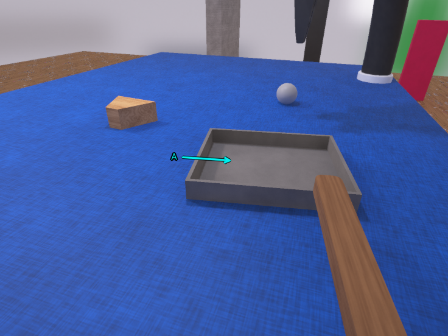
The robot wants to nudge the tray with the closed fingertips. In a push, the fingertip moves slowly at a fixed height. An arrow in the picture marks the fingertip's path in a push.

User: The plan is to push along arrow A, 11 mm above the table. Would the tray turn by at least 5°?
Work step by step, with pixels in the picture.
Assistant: The push goes from (182, 157) to (229, 160).
In the picture, it goes mostly right.
The center of mass is at (269, 166).
The push's line passes through the center of mass.
Pushing right, through the center of mass, slides it with almost no turn.
Answer: No.
